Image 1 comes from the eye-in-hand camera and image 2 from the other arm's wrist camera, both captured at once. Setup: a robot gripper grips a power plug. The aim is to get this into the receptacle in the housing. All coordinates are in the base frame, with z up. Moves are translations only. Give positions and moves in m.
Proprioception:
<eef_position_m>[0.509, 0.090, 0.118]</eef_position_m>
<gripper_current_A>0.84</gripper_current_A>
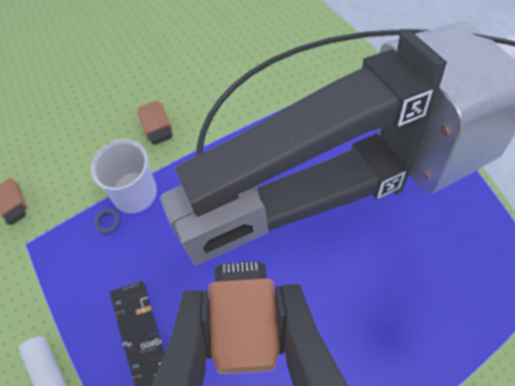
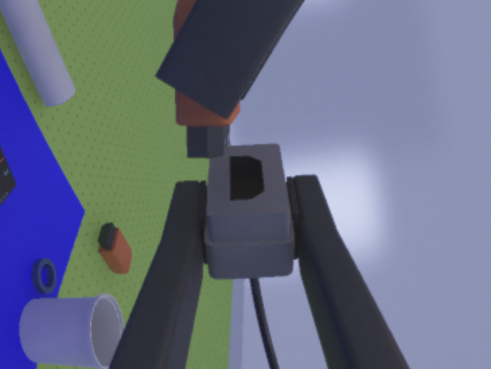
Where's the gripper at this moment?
[0.509, 0.090, 0.118]
